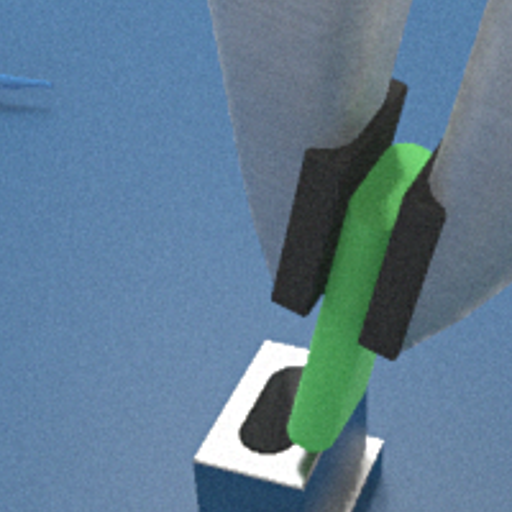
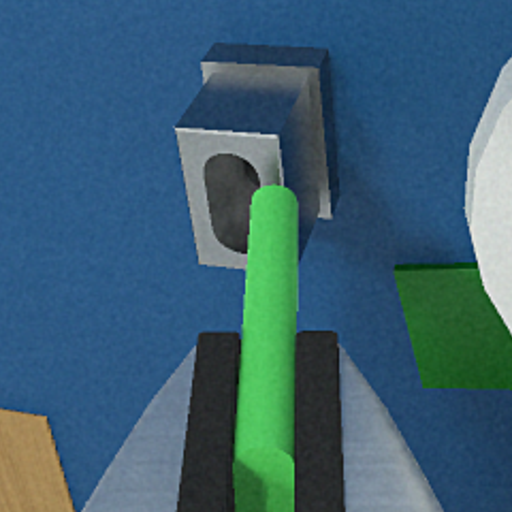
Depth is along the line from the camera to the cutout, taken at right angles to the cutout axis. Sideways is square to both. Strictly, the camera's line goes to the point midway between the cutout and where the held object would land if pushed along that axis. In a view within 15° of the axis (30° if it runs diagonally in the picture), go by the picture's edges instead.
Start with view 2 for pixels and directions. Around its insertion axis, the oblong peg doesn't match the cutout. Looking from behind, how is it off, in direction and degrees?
Clockwise by 5°

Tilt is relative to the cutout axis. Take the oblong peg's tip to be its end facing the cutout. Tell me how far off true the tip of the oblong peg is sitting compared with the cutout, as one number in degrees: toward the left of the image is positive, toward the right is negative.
15°

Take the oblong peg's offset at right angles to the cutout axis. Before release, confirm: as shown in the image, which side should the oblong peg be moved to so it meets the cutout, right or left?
Left
